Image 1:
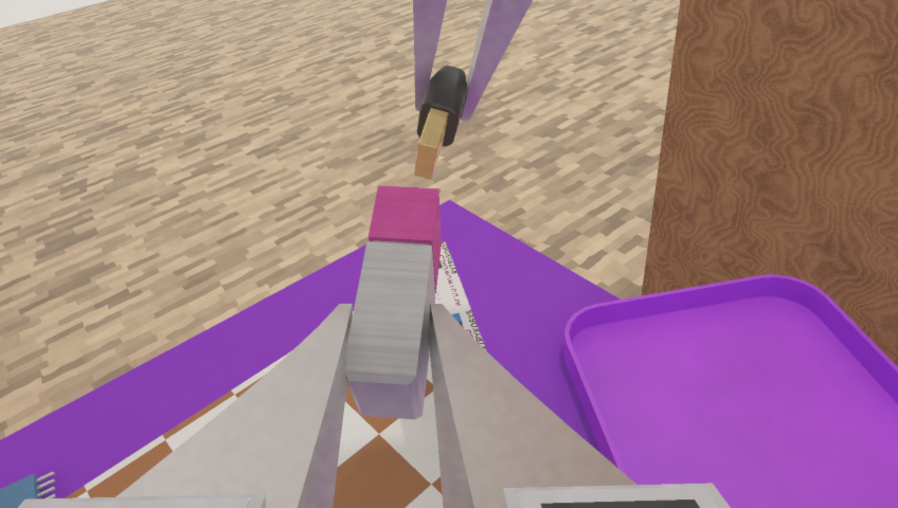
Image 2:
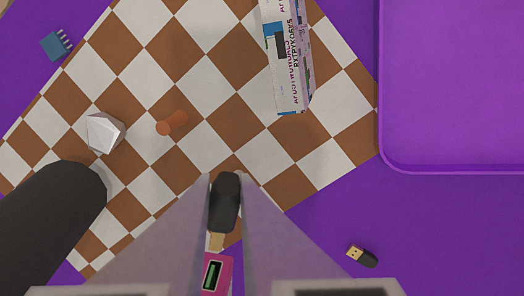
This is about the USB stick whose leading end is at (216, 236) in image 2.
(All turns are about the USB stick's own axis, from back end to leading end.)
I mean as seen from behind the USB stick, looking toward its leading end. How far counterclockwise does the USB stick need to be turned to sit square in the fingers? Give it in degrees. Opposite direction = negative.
+3.4
